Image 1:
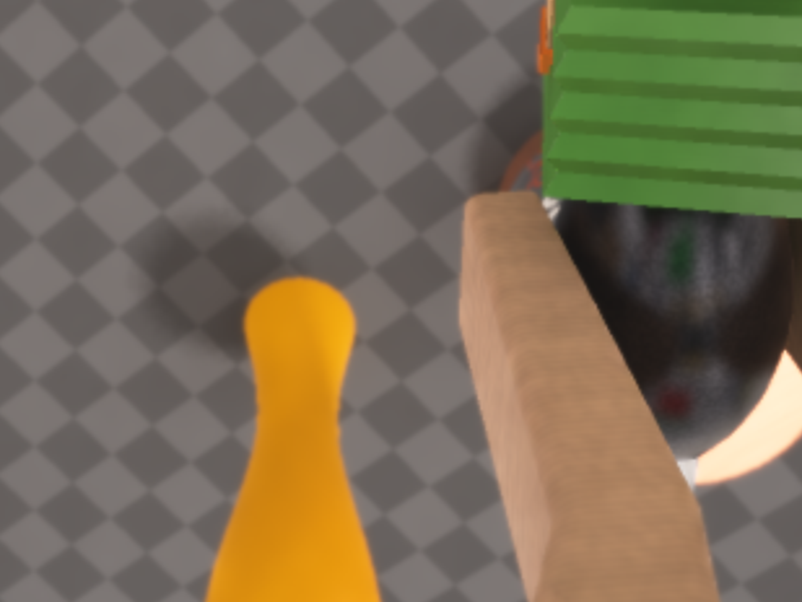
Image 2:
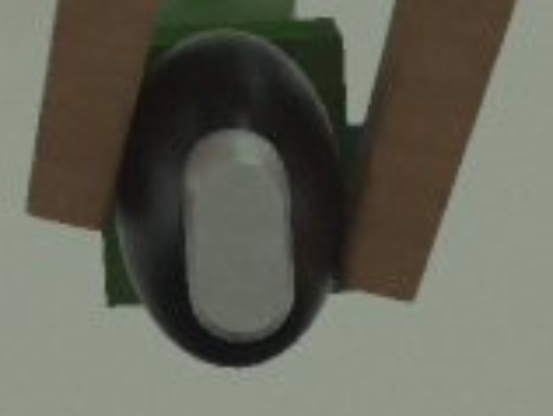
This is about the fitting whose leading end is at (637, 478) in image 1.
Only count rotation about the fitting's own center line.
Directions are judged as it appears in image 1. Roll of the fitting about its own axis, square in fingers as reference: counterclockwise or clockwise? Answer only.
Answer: Clockwise
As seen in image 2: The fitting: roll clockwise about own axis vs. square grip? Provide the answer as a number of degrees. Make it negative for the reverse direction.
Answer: -17
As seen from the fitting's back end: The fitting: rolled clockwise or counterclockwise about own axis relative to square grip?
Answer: Clockwise
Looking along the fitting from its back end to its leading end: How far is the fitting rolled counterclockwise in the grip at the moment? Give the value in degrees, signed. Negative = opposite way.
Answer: -17
